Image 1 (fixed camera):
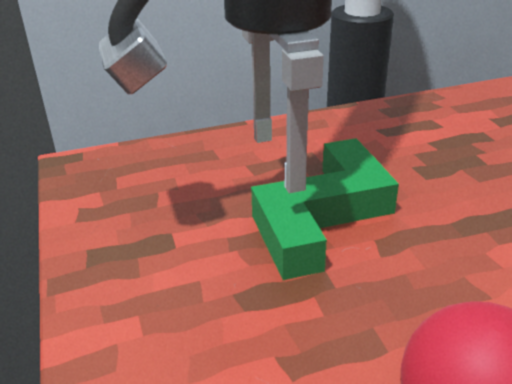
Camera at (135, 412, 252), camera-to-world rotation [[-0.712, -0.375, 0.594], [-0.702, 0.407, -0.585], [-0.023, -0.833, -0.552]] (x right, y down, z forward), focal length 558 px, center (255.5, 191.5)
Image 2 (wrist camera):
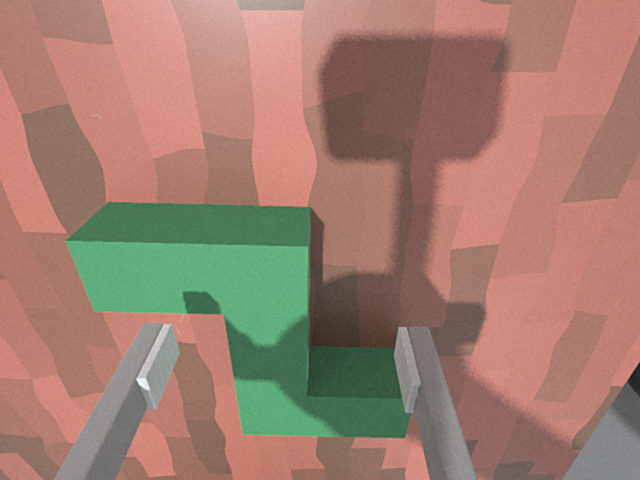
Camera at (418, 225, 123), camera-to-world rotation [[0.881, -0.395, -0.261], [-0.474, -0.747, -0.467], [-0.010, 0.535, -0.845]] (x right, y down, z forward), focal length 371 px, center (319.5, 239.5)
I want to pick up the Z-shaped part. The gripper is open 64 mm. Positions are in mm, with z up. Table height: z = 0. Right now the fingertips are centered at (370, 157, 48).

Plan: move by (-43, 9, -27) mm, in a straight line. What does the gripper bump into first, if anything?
The Z-shaped part
